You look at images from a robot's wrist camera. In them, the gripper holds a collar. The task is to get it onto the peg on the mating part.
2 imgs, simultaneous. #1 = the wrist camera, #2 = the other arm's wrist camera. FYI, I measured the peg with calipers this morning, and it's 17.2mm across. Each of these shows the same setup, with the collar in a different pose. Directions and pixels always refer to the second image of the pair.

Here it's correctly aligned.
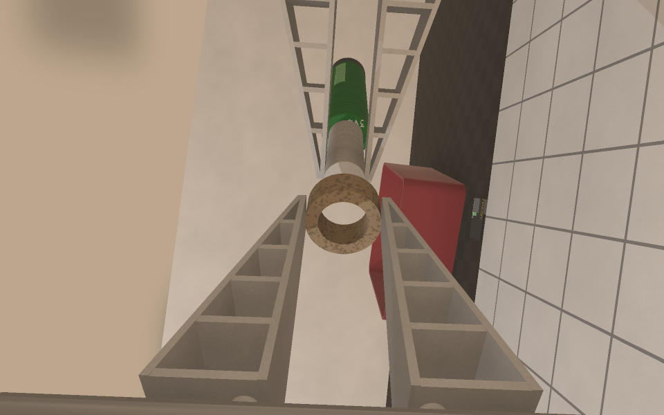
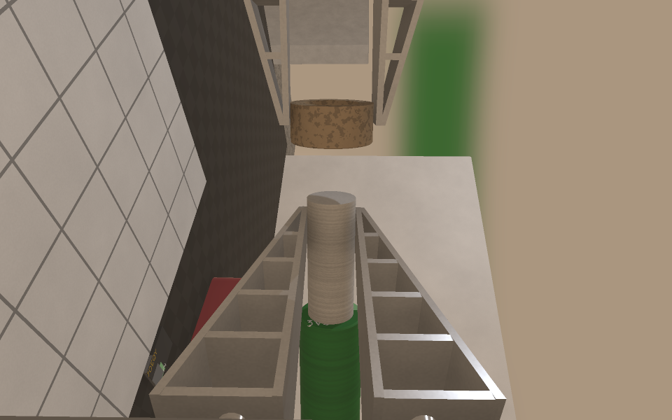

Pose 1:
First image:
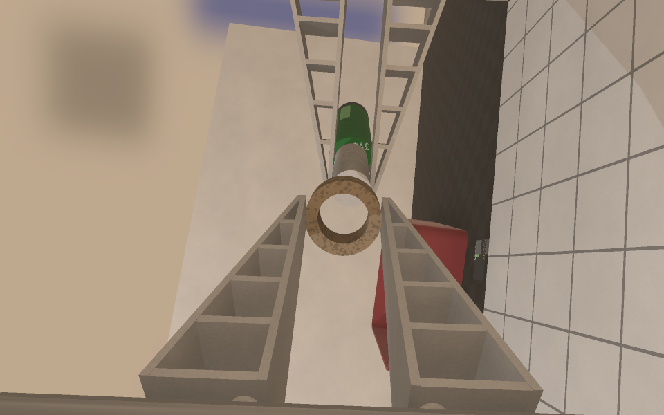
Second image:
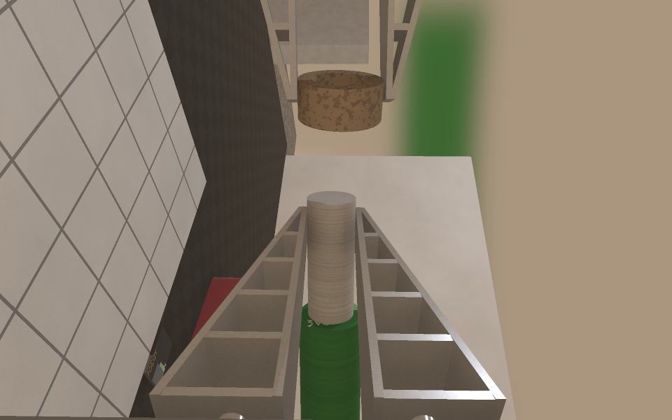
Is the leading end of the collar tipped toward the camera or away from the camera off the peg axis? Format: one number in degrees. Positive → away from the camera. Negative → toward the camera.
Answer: 10

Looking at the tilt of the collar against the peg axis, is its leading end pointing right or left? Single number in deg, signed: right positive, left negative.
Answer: -1
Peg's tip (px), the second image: (331, 197)
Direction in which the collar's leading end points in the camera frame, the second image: [-0.03, 0.88, 0.47]
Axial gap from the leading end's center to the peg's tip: 27.4 mm

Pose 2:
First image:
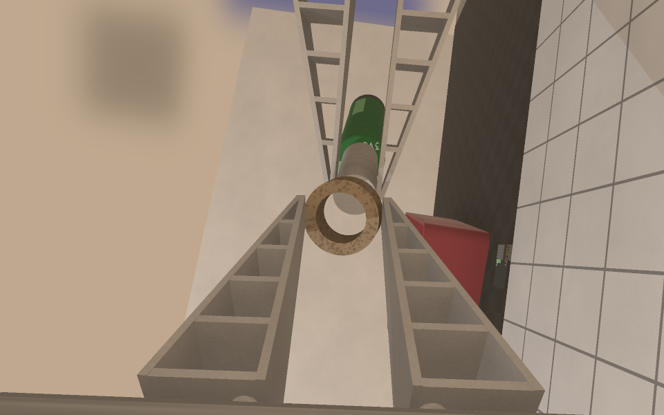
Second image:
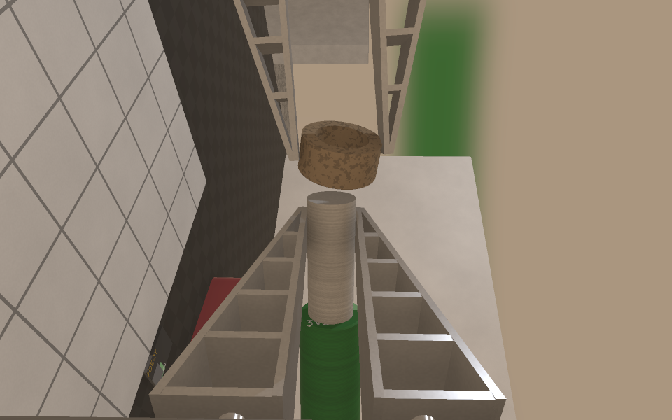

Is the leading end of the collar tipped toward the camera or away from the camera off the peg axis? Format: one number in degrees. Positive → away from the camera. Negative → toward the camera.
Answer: 14

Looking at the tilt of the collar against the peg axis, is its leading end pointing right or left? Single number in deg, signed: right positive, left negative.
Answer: -8
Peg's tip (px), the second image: (331, 197)
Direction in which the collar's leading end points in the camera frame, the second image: [-0.14, 0.84, 0.52]
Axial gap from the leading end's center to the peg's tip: 8.9 mm

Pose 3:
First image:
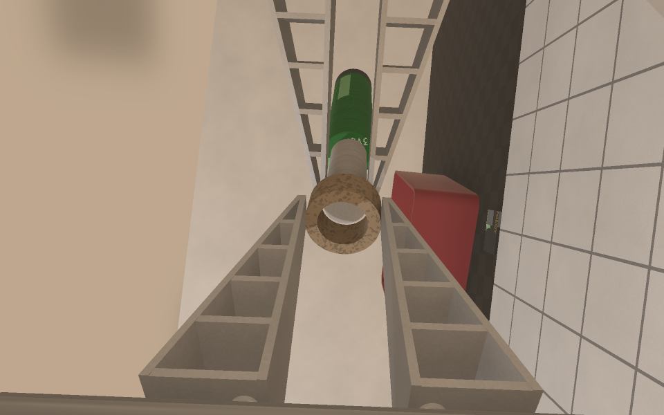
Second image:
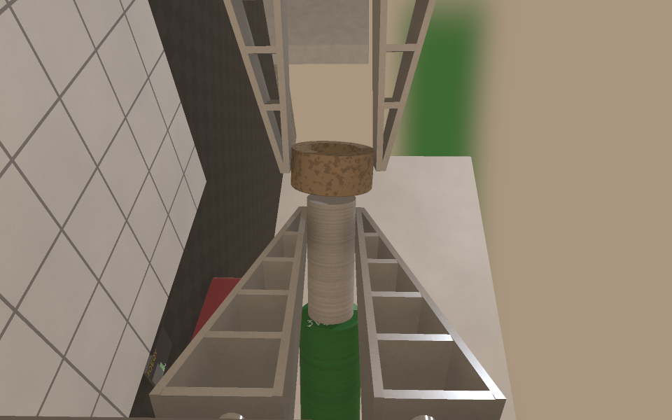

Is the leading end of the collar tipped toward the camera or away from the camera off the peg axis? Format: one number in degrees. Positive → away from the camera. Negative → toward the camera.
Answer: 0

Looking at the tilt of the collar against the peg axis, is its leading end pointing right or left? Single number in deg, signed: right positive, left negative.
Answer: -2
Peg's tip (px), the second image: (331, 197)
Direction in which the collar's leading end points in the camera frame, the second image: [-0.05, 0.95, 0.30]
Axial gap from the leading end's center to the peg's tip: 5.2 mm
